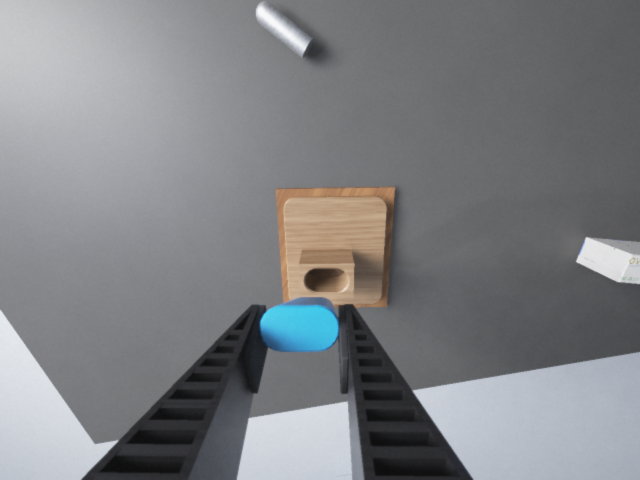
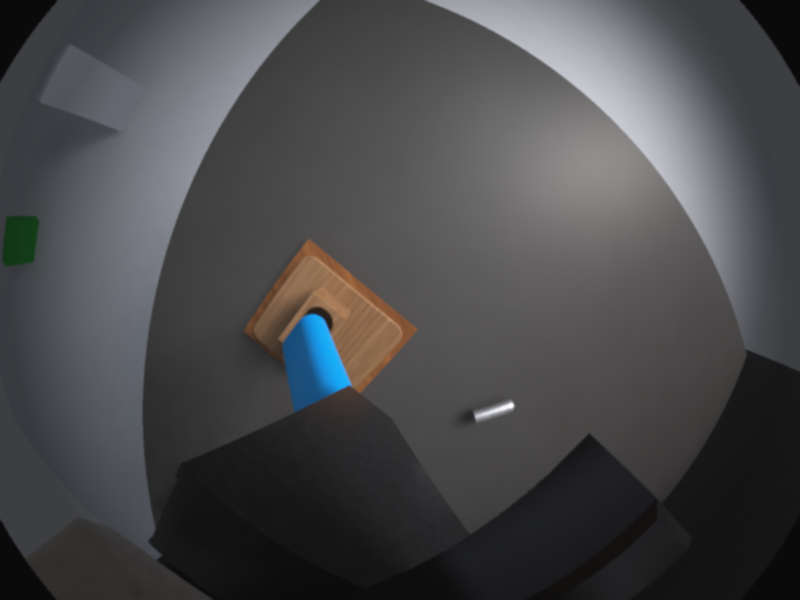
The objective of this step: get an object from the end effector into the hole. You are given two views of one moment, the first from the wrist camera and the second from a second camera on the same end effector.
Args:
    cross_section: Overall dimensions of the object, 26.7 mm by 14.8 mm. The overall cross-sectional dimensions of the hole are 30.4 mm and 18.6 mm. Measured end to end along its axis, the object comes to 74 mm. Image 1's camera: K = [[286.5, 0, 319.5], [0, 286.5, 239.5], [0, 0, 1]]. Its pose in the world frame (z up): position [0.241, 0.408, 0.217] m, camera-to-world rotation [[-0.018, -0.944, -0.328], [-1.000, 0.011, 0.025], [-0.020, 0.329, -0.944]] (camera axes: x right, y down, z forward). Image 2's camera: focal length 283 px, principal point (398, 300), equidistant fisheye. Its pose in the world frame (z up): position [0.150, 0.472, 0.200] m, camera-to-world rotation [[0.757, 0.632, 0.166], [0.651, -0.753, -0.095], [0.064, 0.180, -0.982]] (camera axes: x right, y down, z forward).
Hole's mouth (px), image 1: (326, 281)
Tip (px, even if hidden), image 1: (311, 310)
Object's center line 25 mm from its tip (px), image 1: (308, 314)
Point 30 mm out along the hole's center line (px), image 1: (326, 304)
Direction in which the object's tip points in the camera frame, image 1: [0.02, 0.16, 0.99]
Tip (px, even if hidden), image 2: (304, 336)
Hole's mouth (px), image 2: (311, 330)
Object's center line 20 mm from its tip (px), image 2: (311, 362)
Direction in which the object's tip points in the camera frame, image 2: [-0.41, -0.46, 0.78]
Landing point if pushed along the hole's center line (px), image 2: (318, 318)
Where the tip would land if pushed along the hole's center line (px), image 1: (313, 281)
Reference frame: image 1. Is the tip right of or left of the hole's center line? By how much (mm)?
Left, 9.0 mm
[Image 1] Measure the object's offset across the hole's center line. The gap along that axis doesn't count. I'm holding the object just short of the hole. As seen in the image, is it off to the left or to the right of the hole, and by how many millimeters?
To the left, 9.0 mm
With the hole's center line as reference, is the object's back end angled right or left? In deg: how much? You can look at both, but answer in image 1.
Left, 1°
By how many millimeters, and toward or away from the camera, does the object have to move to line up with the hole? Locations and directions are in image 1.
1.0 mm toward the camera.
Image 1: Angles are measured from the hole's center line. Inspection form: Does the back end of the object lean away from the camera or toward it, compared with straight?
The back end leans 28° toward the camera.
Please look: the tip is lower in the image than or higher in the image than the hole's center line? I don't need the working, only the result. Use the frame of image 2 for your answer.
Higher
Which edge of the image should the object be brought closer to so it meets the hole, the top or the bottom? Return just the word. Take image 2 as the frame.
bottom
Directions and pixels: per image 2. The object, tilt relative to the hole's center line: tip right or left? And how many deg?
Left, 21°
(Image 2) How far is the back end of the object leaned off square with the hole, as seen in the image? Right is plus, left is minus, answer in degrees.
21°
